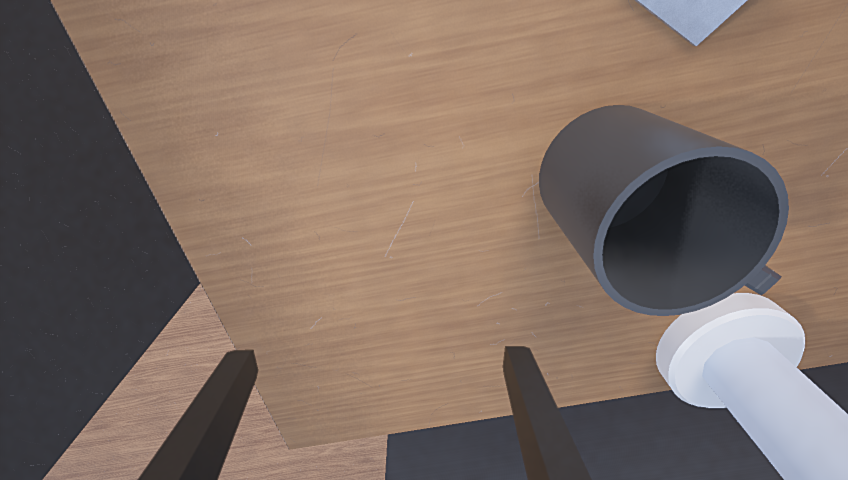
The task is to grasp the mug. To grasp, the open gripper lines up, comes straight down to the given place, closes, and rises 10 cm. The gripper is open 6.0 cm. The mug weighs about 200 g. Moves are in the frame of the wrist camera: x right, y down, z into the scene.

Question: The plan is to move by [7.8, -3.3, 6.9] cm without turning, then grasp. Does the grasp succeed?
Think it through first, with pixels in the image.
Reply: Open fingertips: [517, 229] and [663, 227]
Their height above the table: 7.8 cm
Way in: clear.
The fingers overlap it by 0.6 cm from their tips.
Width at the pads: 0.3 cm
Once gripped, the pads press on it head-on.
Weight: about 200 g
Center of mass: [642, 201], 4.2 cm horizontally from the middle of where it's gripped
The pads can hold that.
Answer: Yes

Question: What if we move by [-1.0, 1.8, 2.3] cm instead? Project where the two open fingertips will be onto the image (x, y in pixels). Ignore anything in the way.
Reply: [252, 400] and [455, 396]

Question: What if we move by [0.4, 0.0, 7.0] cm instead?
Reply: [333, 311] and [480, 309]

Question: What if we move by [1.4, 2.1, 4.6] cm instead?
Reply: [348, 382] and [519, 380]

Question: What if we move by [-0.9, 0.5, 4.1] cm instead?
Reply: [277, 341] and [454, 339]
